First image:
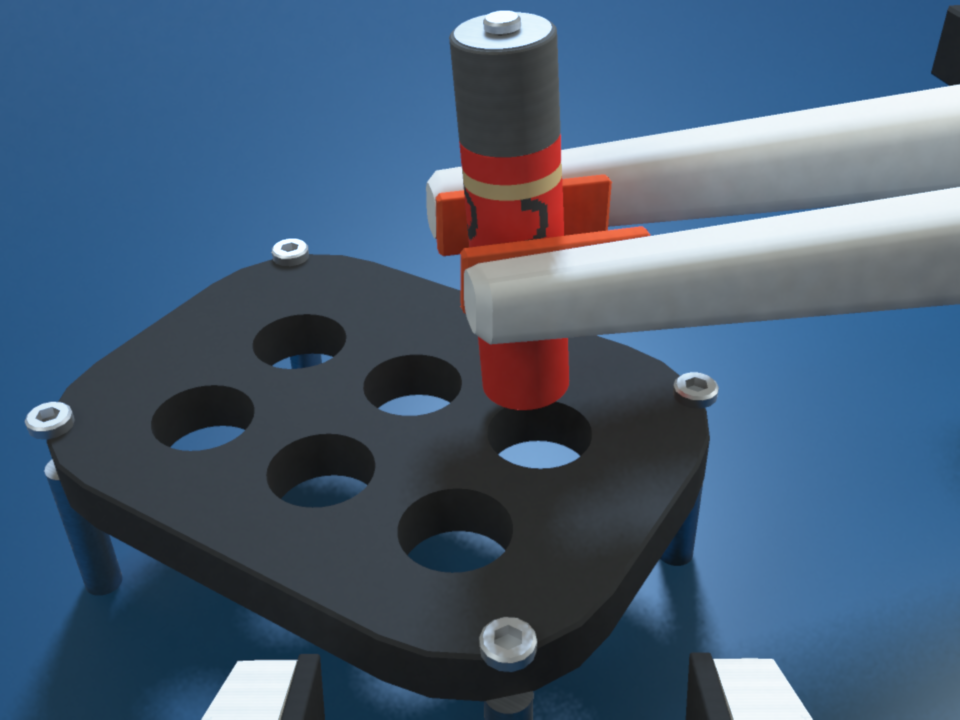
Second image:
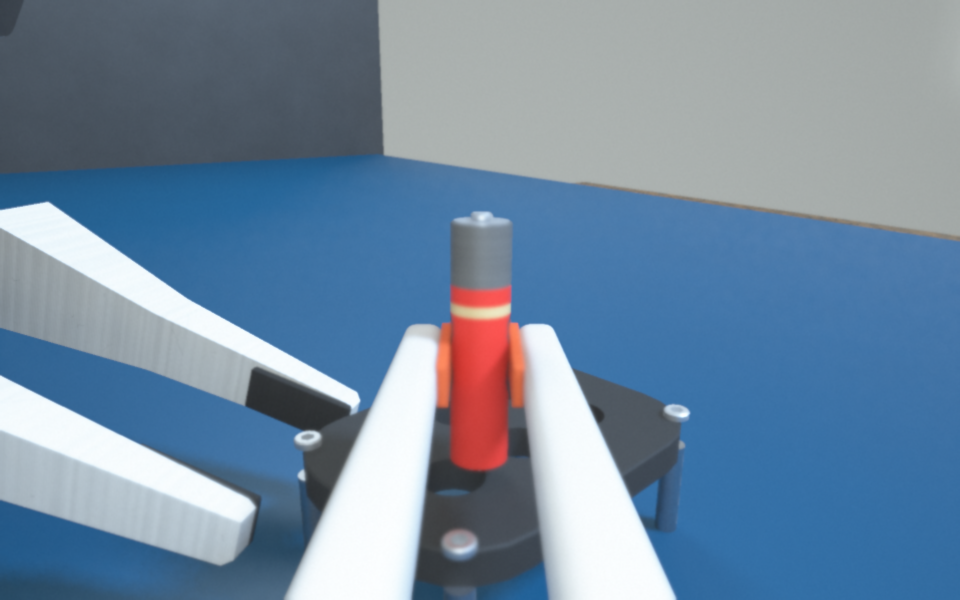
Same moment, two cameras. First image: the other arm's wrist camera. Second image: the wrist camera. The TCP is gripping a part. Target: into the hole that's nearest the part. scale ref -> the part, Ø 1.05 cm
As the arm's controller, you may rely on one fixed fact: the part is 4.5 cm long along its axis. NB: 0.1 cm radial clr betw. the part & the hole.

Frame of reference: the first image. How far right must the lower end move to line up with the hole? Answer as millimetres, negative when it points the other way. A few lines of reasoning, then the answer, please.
Lower end at (525, 384), hole at (539, 432)
Gap along the axis ≈ 3.7 mm
Pushed straight in, it lands at (525, 408)
Its miss has a component of 14.2 px left
Scale that way ≈ 8.24 px/mm
Offset = 14.2 / 8.24 = 1.7 mm
So: 1.7
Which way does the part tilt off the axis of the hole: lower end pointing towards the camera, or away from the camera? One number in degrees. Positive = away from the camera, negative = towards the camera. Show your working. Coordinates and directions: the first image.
If it were straight, the part would be seen about 52° from end-on
It's seen about 51° from end-on
Its rear end leans 52 - 51 = 1° towards the camera, so its lower end points away from the camera
So: 1
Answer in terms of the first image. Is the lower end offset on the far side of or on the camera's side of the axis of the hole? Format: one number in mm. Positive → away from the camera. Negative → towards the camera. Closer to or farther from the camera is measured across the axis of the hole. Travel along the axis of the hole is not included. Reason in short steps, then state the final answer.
The first image: lower end at (525, 384), hole at (539, 432)
The second image: lower end at (478, 457), hole at (452, 476)
Let g be the gap along the axis, d the offset away from the first image's camera, and s the offset to the right in the first image
s ≈ -1.7 mm
In the first image it looks 5.8 mm out along the axis: 0.76 g + 0.65 d + 0.01 s = 5.8
In the second image it looks 4.9 mm across the axis (right is positive): 0.95 d - 0.32 s = 4.9
Solving: g = 3.7 mm, d = 4.6 mm
So: 4.6
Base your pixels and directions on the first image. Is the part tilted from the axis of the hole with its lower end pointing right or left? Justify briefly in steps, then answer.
Lower end at (525, 384)
30 mm back along its center line: (511, 160)
If it were straight, that would be at (527, 159)
The difference has a component of 16.2 px left
At about 9.56 px/mm, that's 16.2 / 9.56 = 1.7 mm
Its rear end leans asin(1.7 / 30) = 3° that way, so its lower end points right
So: right
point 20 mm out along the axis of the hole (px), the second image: (451, 377)
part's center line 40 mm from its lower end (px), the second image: (481, 243)
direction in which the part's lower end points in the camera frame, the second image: [-0.01, 0.97, 0.24]
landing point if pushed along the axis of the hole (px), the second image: (478, 475)
